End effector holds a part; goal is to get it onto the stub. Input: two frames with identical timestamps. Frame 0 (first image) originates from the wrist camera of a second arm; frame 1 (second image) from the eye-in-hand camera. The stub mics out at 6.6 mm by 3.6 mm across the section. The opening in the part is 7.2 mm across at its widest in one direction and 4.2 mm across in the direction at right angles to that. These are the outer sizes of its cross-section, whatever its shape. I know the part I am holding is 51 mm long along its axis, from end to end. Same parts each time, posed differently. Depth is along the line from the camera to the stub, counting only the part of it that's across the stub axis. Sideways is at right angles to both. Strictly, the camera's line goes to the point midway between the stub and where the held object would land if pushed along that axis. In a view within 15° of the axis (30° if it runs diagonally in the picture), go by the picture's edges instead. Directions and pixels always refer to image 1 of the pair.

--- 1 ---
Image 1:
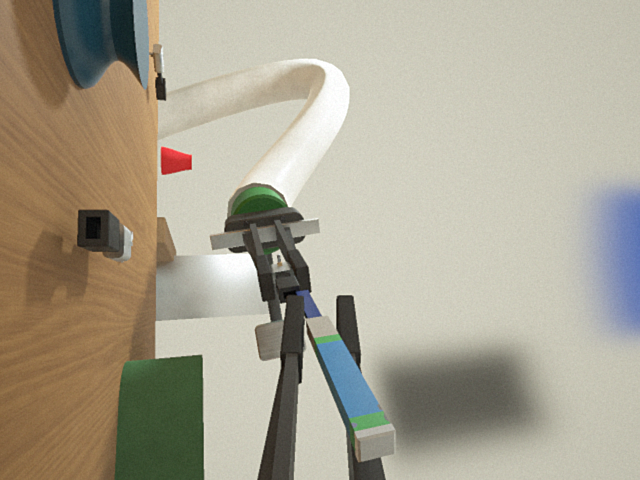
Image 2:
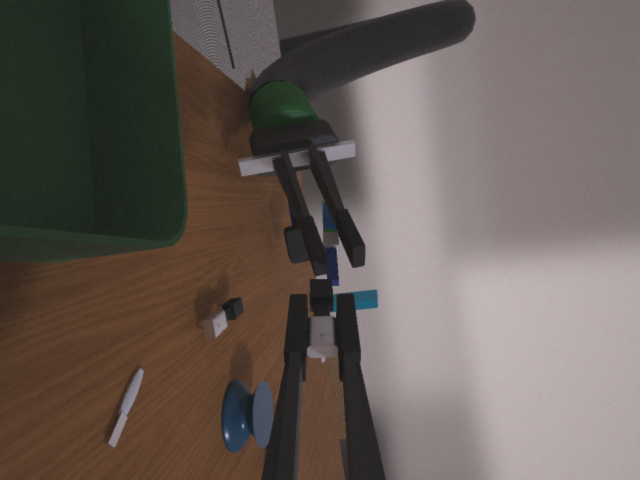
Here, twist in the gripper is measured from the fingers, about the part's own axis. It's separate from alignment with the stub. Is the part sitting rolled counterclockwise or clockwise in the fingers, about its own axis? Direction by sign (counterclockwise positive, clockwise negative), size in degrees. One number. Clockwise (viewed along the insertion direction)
0.0

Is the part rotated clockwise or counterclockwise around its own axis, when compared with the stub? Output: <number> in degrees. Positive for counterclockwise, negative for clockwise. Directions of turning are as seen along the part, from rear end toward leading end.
-2.7

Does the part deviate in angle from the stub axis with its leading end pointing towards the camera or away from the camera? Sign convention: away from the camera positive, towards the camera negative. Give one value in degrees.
-0.9

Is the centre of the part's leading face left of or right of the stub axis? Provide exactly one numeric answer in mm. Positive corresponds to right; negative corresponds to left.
-6

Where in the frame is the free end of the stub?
[302, 294]

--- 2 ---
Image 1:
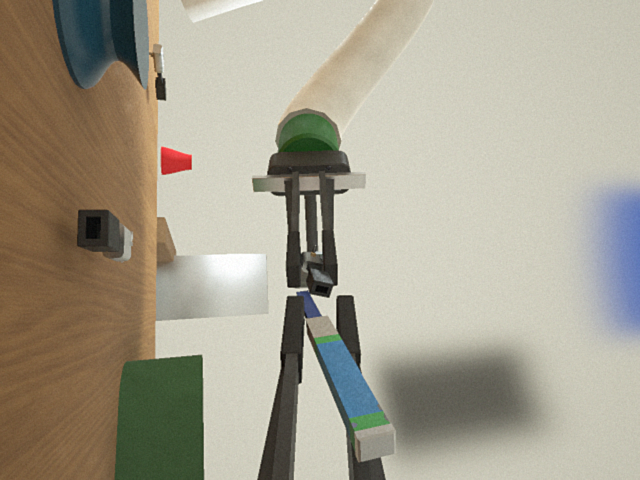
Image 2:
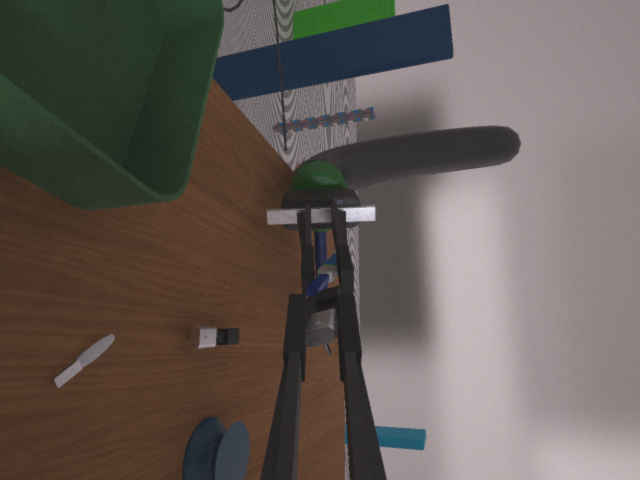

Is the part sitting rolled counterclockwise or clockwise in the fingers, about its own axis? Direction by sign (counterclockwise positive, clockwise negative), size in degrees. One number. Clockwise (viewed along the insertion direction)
18.5

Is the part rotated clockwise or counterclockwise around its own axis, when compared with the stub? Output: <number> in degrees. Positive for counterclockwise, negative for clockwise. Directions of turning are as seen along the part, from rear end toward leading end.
19.6

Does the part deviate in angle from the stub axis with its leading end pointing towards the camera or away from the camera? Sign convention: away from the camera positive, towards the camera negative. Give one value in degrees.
2.1

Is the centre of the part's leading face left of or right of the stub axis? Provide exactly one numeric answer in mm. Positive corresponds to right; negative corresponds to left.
10

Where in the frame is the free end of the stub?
[302, 294]
